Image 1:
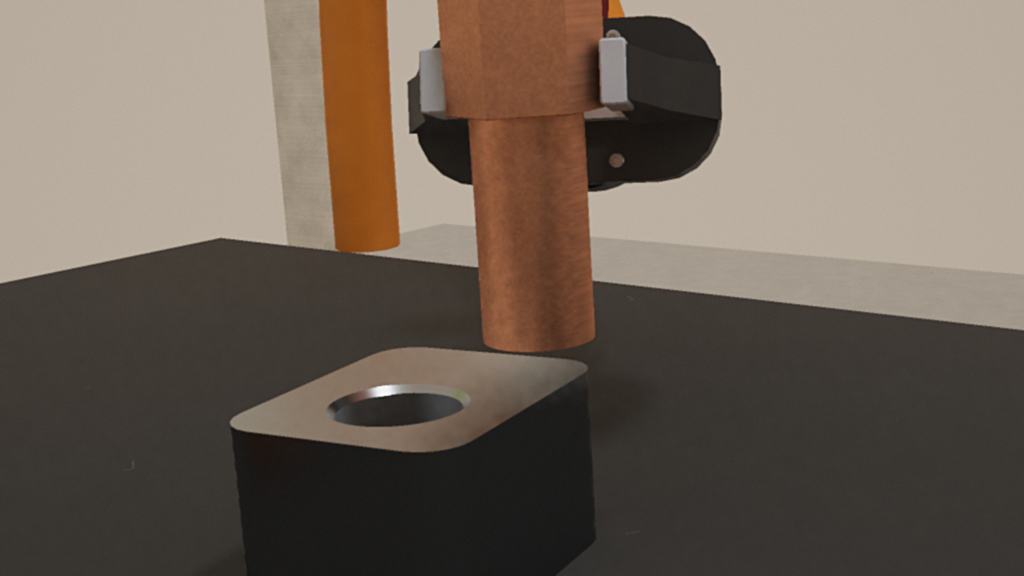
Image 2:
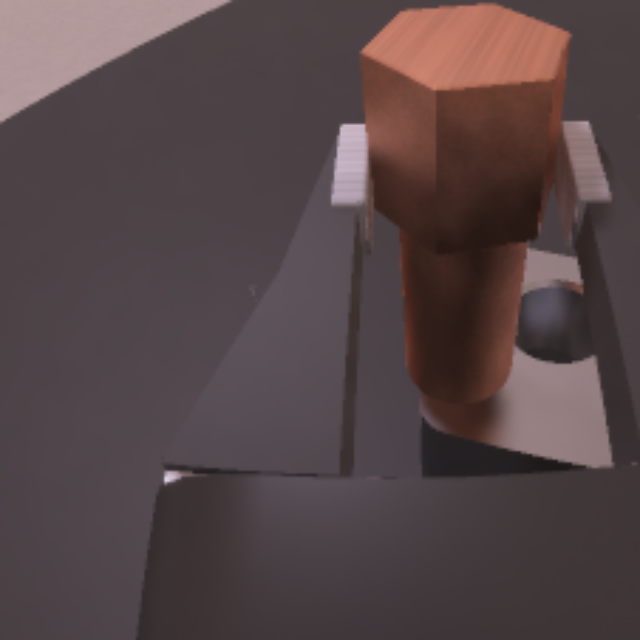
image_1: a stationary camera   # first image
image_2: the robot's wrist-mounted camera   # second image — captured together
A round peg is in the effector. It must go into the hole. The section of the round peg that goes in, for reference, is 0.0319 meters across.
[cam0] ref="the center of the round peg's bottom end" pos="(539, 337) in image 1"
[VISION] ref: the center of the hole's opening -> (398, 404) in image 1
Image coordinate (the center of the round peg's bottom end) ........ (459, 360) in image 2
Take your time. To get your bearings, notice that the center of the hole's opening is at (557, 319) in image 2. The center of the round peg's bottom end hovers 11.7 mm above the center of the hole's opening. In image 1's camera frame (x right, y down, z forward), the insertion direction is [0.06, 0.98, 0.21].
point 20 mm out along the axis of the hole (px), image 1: (392, 333)
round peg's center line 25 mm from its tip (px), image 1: (534, 251)
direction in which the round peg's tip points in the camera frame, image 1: [0.06, 0.98, 0.21]
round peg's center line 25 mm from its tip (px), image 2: (461, 306)
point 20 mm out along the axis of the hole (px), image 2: (565, 279)
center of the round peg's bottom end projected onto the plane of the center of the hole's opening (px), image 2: (458, 382)
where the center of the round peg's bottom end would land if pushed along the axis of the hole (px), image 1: (541, 376)

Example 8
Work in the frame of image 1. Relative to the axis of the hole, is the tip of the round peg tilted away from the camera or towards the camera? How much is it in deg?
0°

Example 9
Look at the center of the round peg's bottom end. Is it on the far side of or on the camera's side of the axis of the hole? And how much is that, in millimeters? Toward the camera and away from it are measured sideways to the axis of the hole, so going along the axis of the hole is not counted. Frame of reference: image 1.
17.3 mm to the far side

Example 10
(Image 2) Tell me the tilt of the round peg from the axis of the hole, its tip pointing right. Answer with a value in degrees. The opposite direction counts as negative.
0
